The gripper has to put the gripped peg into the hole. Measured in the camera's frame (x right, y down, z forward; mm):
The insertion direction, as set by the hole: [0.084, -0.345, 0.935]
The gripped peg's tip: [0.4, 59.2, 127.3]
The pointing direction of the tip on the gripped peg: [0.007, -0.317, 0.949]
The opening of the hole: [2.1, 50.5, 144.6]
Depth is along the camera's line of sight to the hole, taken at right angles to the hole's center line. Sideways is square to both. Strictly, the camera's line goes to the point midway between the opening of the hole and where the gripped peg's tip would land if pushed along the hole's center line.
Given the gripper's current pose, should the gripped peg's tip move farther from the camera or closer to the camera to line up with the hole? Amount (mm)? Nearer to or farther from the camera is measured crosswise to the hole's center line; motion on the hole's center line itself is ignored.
closer, 2.2 mm
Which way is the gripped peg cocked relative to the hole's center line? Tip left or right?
left
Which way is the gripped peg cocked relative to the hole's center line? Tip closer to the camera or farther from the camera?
farther
